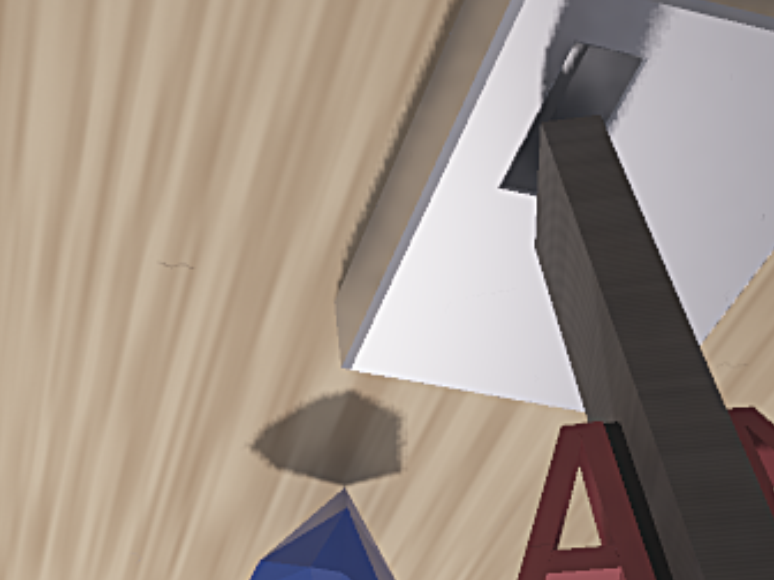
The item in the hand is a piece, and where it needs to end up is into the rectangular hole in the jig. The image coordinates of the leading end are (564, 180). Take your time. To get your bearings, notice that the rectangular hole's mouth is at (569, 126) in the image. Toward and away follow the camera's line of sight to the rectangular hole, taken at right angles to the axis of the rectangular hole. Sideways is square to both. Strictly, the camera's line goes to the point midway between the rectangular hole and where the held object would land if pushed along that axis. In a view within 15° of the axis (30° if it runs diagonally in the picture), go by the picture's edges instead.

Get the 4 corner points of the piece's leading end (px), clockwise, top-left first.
(546, 123), (590, 117), (580, 232), (540, 237)

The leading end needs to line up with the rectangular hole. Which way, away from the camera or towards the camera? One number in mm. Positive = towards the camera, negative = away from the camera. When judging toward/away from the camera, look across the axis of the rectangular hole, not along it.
3.4

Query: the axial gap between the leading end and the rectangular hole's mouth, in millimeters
6.0 mm

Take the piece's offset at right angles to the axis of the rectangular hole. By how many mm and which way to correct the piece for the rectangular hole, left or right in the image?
3.0 mm right

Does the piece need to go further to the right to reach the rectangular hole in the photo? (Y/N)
Y

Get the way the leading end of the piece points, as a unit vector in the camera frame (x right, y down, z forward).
[0.01, -0.71, 0.70]

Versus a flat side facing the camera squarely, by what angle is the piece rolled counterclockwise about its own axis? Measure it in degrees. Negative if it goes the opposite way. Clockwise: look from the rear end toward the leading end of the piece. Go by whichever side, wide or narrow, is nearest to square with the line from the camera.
-18.2

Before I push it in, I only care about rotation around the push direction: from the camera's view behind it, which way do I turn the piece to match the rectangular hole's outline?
Clockwise

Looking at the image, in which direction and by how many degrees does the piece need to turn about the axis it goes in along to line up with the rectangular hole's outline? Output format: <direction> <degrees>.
clockwise 23.0

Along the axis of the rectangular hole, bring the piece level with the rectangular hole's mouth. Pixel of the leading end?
(554, 154)

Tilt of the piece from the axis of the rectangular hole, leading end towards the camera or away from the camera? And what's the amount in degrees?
0.0°

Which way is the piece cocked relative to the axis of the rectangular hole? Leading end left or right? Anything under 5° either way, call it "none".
none

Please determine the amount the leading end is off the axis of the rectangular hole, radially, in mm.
4.5 mm
